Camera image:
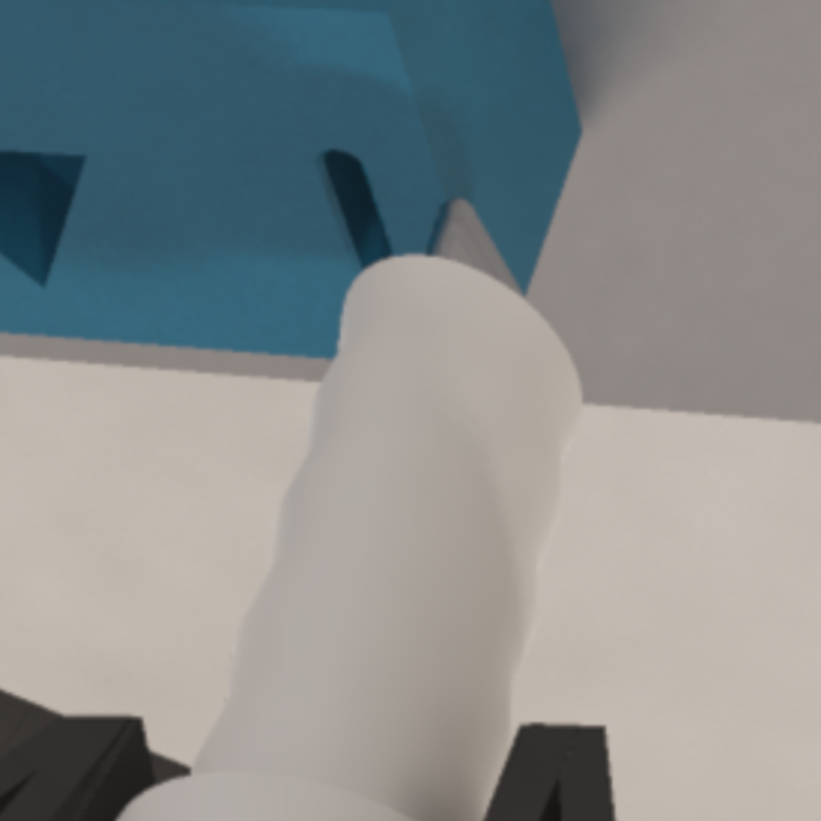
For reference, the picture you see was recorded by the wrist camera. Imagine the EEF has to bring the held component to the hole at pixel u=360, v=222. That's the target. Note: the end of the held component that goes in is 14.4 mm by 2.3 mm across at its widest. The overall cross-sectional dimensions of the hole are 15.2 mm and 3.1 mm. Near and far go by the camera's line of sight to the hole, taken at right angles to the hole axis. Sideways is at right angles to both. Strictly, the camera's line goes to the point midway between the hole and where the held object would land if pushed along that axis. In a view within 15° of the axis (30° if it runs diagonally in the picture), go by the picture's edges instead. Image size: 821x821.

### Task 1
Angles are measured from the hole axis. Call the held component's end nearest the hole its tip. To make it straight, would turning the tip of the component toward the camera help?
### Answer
Yes

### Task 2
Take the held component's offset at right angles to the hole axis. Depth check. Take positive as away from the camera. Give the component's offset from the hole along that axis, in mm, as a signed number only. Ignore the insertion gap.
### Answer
-12

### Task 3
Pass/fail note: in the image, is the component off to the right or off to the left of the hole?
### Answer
Off to the right

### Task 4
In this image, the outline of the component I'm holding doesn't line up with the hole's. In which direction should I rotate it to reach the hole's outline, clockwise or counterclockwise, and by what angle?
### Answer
Clockwise, 13.7°.

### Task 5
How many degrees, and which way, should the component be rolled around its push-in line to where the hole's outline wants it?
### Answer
13.7° clockwise.

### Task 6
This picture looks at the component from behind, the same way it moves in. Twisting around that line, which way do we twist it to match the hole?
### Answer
Clockwise.

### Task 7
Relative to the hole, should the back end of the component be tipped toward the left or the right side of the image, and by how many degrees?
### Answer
Toward the left side, 3.3 degrees

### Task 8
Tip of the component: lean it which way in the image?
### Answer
Right
